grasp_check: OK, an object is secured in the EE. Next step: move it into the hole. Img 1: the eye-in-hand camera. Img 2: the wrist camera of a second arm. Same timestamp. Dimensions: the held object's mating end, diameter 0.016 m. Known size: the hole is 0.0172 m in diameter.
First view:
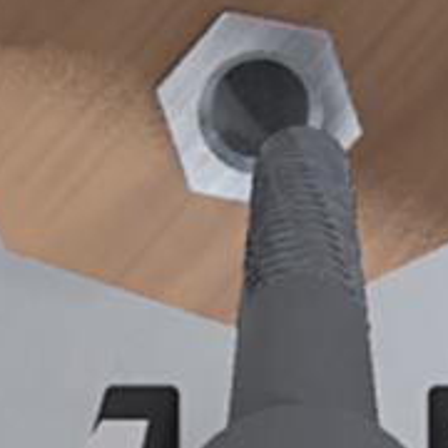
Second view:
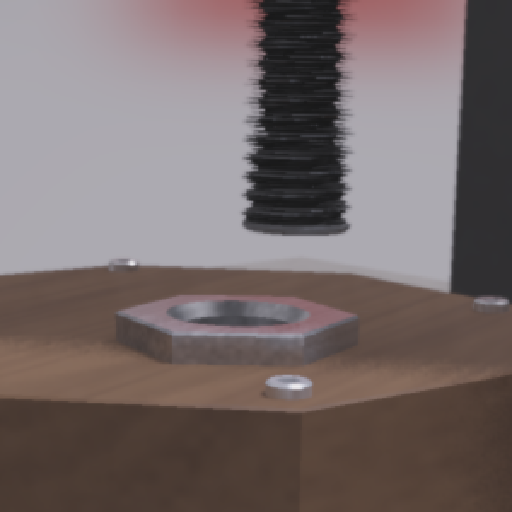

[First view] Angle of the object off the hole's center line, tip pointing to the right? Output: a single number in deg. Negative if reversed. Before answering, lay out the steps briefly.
Tip at [302, 173]
50 mm back along its center line: [302, 362]
If it were straight, that would be at [301, 362]
The difference has a component of 1.1 px to the right
At about 8.94 px/mm, that's 1.1 / 8.94 = 0.1 mm
Its rear end leans asin(0.1 / 50) = 0° that way
Final answer: 0

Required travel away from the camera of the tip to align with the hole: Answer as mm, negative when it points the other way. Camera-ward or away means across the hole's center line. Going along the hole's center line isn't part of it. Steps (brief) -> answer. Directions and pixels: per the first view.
The first view: tip at [302, 173], hole at [259, 112]
The second view: tip at [295, 229], hole at [238, 313]
Let g be the gap along the axis, d the offset away from the first view's camera, and s the offset to the right in the first view
s ≈ 7.5 mm
In the first view it looks 8.2 mm out along the axis: 0.35 g + 0.94 d - 0.05 s = 8.2
In the second view it looks 12.0 mm out along the axis: 0.98 g - 0.18 d + 0.03 s = 12.0
Solving: g = 12.8 mm, d = 4.4 mm
Final answer: -4.4
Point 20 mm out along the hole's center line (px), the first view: [254, 161]
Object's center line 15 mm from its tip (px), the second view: [298, 121]
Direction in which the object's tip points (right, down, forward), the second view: [-0.03, 0.96, 0.28]
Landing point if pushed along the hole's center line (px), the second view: [293, 318]
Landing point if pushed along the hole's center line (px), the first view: [302, 141]

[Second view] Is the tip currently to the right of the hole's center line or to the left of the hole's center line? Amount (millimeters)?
8.1 mm right

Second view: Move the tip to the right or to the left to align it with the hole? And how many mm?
8.1 mm left
